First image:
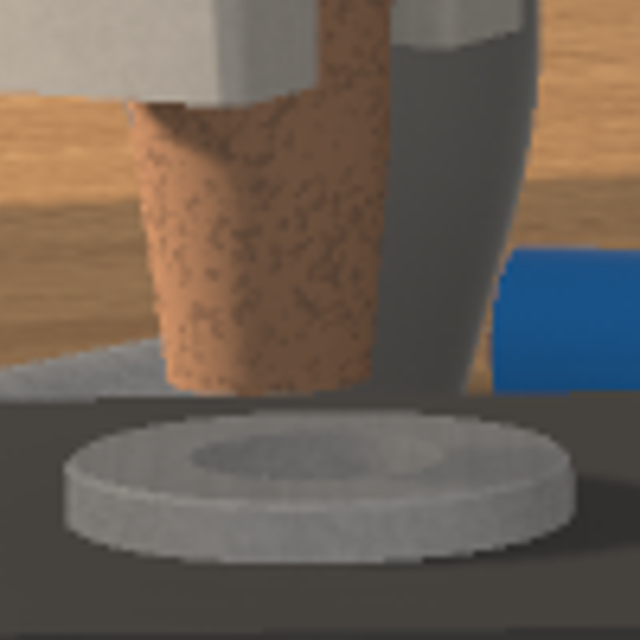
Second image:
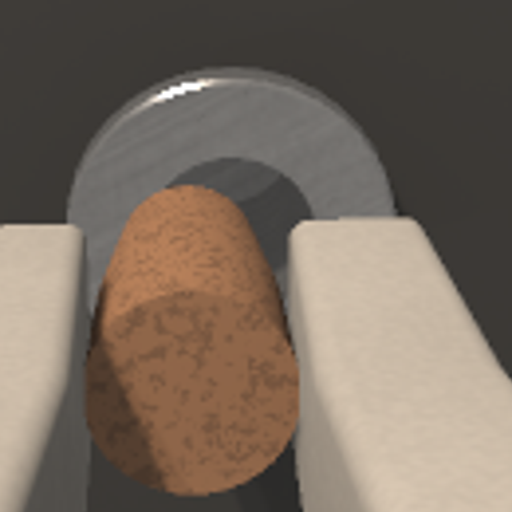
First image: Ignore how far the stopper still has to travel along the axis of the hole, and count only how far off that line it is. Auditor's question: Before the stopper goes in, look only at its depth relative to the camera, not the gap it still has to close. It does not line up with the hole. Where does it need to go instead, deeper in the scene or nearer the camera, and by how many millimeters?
Deeper in the scene, 2.8 mm

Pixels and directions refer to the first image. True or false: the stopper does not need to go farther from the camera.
False

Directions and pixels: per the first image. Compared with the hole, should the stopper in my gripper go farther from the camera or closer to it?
It should go farther from the camera.

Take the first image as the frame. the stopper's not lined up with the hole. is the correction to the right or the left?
to the right
